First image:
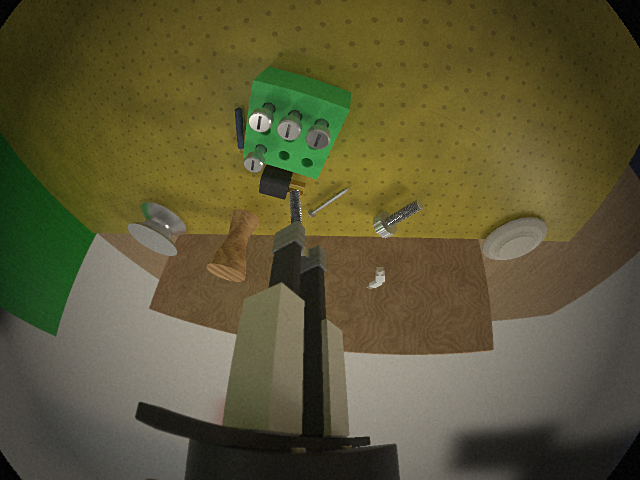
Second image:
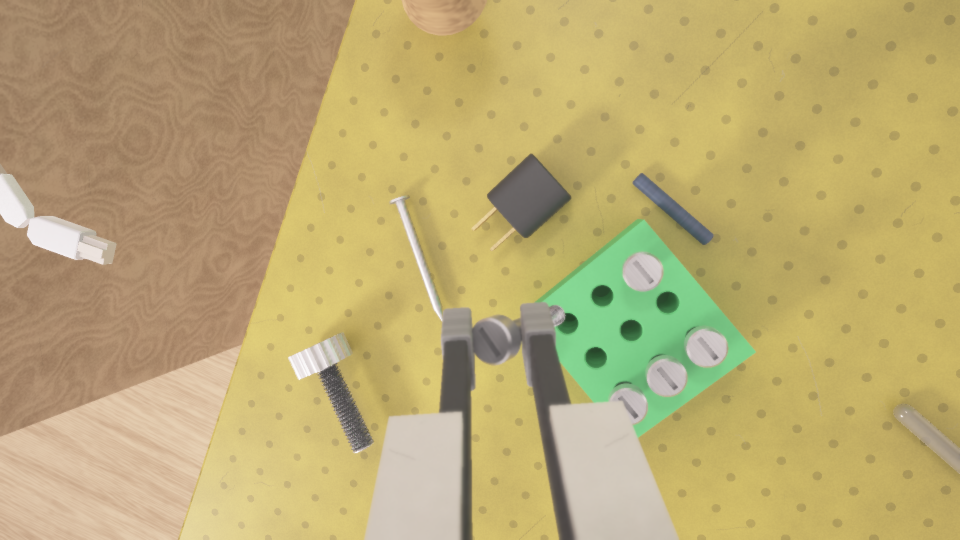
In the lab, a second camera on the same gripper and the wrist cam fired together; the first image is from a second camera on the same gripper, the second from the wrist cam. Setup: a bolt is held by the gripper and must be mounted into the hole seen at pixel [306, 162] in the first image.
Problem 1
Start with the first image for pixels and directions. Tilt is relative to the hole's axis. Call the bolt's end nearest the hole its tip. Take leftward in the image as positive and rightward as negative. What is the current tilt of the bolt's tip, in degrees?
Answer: 17°

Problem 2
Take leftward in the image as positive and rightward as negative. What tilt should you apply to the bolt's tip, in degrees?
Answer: -17°

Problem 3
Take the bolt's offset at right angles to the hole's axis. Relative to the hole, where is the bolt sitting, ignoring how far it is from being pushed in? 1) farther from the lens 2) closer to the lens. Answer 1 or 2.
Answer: 1

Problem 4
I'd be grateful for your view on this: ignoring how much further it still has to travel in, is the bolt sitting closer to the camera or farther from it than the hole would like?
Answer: farther

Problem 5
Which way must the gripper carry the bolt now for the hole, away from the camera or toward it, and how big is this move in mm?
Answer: Toward the camera, 8.4 mm.

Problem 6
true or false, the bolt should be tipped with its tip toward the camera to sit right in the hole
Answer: false

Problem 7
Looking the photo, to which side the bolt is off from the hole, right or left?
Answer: Left
